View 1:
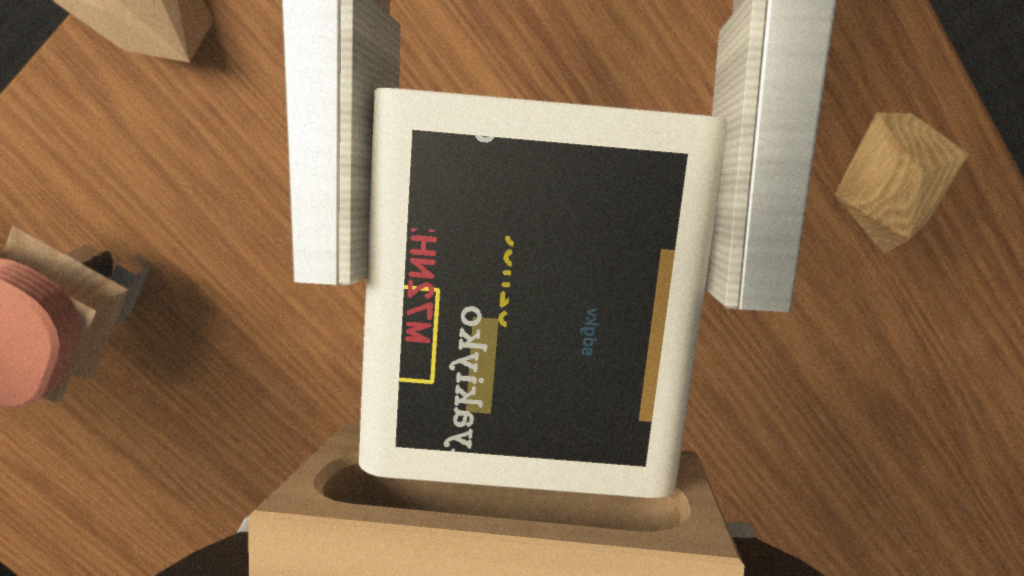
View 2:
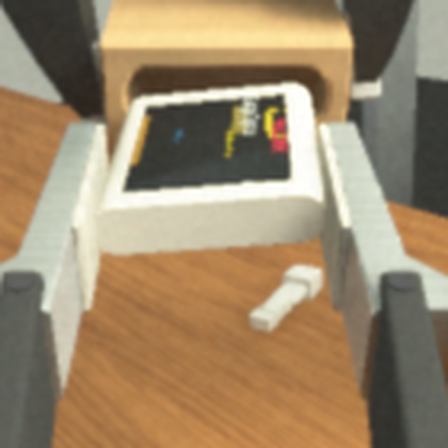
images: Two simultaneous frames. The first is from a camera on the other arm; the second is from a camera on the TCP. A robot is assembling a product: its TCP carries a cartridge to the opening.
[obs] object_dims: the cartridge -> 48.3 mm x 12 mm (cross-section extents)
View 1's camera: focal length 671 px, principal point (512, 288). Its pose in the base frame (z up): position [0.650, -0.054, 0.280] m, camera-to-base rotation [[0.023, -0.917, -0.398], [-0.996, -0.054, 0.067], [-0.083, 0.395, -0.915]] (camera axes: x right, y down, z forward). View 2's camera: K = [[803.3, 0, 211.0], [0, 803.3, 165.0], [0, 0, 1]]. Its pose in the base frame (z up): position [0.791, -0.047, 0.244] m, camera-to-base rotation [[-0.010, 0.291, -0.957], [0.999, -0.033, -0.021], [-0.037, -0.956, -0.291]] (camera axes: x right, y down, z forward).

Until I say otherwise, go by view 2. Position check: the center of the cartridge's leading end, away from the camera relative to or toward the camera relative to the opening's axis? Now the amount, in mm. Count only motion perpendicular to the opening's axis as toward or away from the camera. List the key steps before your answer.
View 2: leading end at (218, 111), opening at (227, 97)
View 1: leading end at (517, 469), opening at (499, 486)
Let g be the gap along the axis, d the offset away from view 2's camera, and s the offset to the right in view 2
s ≈ -2.4 mm
In view 2 it looks 3.8 mm out along the axis: 0.46 g + 0.89 d + 0.01 s = 3.8
In view 1 it looks 2.6 mm out along the axis: 0.91 g + 0.42 d + 0.03 s = 2.6
Solving: g = 1.3 mm, d = 3.6 mm
Final answer: 3.6 mm away
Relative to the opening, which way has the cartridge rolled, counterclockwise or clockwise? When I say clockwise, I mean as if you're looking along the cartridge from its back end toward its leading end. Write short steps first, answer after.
Across its leading end, its midline runs from (129, 119) to (310, 103)
Matched to the opening, that would run from (128, 109) to (310, 113)
So it's rolled about 7° counterclockwise
Final answer: Counterclockwise
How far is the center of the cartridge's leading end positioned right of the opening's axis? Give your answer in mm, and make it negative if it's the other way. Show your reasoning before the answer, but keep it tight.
Leading end at (218, 111), opening at (227, 97)
Gap along the axis ≈ 1.3 mm
Pushed straight in, it lands at (218, 109)
Its miss has a component of 8.9 px left
Scale that way ≈ 3.77 px/mm
Offset = 8.9 / 3.77 = 2.4 mm
Final answer: -2.4
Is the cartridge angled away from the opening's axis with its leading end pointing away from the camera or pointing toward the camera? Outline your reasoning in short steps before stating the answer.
Leading end at (218, 111)
50 mm back along its center line: (209, 213)
If it were straight, that would be at (220, 223)
The difference has a component of 10.6 px toward the camera
At about 3.84 px/mm, that's 10.6 / 3.84 = 2.8 mm
Its back end leans asin(2.8 / 50) = 3° that way, so its leading end points away from the camera
Final answer: Away
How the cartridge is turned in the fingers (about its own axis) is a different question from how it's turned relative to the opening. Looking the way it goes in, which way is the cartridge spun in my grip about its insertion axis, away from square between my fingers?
Counterclockwise
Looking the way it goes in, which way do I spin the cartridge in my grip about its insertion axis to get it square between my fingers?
Clockwise
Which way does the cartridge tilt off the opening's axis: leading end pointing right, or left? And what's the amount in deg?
3° right
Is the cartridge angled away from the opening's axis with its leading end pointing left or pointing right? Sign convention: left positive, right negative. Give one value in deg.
-3
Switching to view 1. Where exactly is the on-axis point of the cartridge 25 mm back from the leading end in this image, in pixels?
(532, 312)
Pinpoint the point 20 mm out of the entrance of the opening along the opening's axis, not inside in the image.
(505, 356)
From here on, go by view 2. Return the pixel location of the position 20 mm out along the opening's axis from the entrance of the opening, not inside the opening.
(228, 134)
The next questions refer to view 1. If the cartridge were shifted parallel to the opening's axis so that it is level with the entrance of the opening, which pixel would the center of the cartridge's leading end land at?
(517, 477)
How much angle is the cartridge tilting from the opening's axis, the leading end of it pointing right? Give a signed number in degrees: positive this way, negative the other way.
-2
